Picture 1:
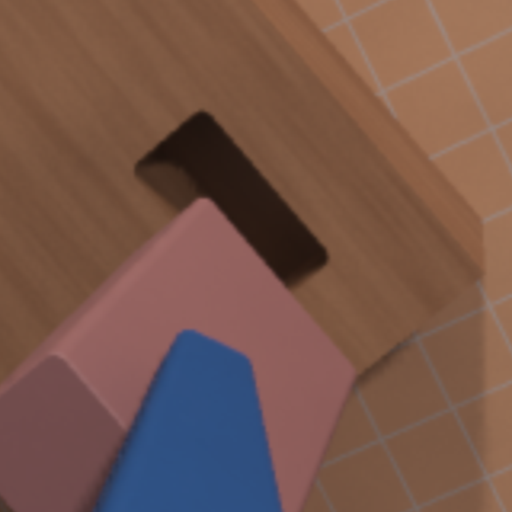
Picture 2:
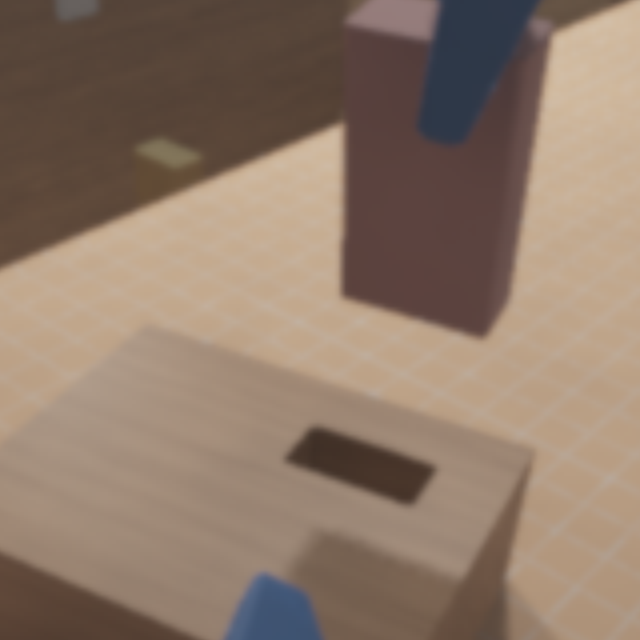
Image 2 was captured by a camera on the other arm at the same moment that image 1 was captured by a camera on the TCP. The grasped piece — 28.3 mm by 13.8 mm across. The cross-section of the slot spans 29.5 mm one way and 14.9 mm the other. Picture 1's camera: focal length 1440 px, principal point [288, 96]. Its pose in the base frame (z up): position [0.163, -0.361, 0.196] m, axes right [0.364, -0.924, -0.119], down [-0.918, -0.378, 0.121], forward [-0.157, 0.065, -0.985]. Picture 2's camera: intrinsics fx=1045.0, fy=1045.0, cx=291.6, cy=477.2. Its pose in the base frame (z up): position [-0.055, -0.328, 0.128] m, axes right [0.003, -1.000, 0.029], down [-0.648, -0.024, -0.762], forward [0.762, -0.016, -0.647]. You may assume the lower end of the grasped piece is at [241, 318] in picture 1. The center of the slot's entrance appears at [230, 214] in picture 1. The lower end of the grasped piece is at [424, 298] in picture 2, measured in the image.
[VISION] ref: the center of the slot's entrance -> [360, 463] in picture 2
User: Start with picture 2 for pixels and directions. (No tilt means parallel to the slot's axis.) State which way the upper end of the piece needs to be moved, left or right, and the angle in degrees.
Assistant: Right, 2 degrees
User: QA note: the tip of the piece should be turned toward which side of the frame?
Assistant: Left
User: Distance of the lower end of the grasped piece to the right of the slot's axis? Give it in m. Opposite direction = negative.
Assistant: 0.009
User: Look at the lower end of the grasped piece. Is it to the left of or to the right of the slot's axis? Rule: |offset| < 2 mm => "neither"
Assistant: right
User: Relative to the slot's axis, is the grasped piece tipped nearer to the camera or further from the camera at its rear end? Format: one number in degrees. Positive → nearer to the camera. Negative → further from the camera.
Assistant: 6
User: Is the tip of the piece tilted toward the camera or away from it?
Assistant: away
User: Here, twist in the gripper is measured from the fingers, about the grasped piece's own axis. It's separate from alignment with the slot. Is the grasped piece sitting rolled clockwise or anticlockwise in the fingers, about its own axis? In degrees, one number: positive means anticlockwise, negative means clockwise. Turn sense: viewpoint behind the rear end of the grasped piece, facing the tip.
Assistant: -19
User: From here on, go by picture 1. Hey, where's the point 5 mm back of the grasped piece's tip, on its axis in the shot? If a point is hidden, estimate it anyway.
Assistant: [231, 333]
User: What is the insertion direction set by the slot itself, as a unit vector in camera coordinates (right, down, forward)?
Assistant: [0.12, -0.12, 0.99]
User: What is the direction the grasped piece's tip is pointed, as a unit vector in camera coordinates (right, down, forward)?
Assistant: [0.20, -0.20, 0.96]
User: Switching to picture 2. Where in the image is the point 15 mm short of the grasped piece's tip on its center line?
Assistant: [430, 226]
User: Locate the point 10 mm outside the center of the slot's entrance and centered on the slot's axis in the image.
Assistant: [364, 425]
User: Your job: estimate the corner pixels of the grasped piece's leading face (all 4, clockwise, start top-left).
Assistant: [369, 258], [512, 298], [485, 342], [337, 298]
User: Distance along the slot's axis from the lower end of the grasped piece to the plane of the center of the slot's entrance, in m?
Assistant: 0.040 m
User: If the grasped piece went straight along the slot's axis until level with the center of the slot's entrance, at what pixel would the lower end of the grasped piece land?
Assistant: [402, 468]
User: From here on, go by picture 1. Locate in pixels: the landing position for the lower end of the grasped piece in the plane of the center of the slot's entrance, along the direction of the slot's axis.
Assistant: [282, 243]
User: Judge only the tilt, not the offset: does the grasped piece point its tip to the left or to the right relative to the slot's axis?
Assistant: right
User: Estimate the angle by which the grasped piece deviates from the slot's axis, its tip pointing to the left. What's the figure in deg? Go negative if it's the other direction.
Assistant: -5
